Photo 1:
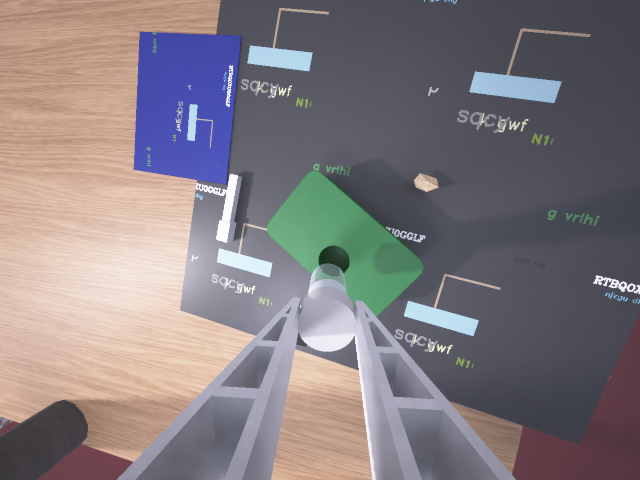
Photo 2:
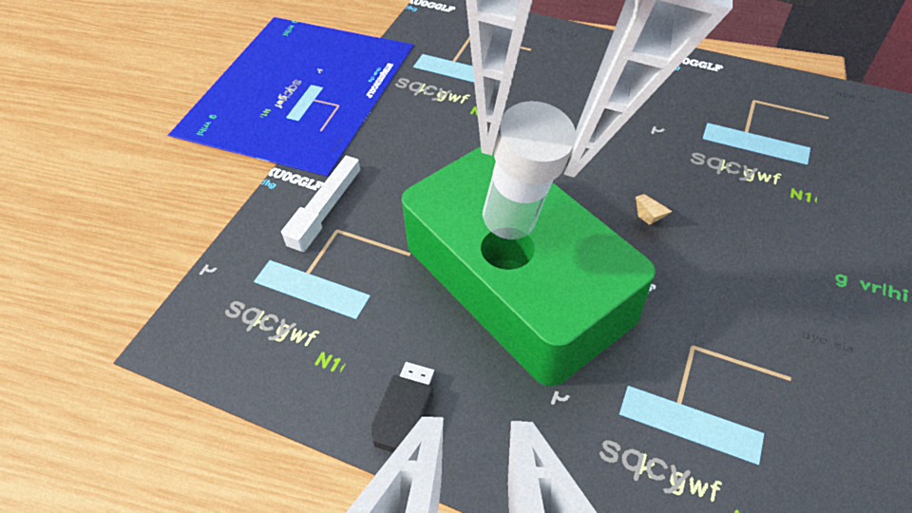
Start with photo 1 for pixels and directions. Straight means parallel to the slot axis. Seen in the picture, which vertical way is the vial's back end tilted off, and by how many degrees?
Down, 6.4°
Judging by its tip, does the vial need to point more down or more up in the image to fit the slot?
down
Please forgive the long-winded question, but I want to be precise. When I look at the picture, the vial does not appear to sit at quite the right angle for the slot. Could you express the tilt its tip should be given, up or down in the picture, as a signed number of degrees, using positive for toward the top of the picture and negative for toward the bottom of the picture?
-6.4°
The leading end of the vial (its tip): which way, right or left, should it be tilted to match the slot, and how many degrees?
Right, 9.4°
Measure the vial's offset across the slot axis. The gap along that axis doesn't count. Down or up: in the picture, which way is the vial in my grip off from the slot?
down
